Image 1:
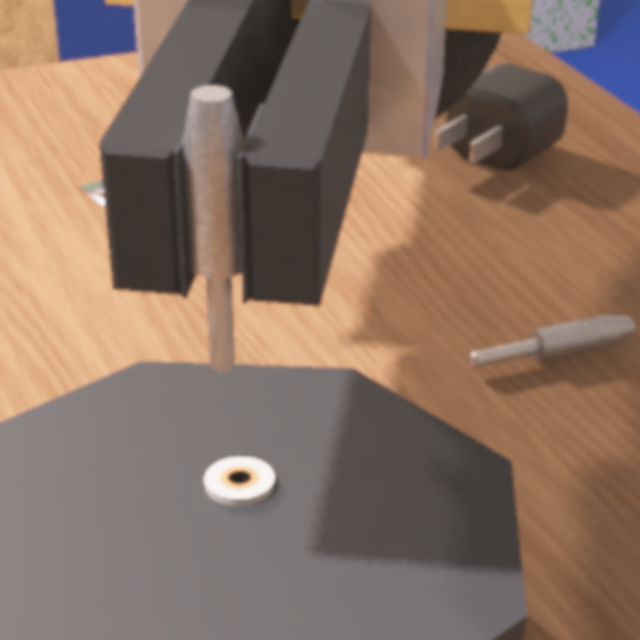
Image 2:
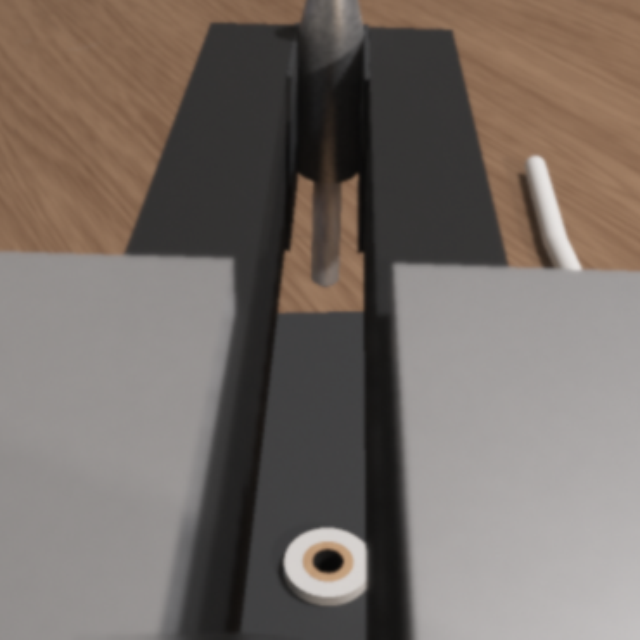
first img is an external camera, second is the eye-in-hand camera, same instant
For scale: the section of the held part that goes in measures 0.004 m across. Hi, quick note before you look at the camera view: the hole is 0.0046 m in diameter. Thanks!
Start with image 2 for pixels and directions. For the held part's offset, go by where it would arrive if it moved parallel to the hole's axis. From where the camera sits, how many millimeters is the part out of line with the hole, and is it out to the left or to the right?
1.5 mm, to the left

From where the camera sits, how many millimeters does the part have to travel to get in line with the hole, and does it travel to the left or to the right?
1.5 mm, to the right

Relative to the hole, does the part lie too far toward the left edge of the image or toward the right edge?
It lies too far toward the left edge.

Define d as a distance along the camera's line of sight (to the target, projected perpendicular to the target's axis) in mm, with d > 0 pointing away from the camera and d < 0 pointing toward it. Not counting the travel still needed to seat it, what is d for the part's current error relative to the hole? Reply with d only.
18.2
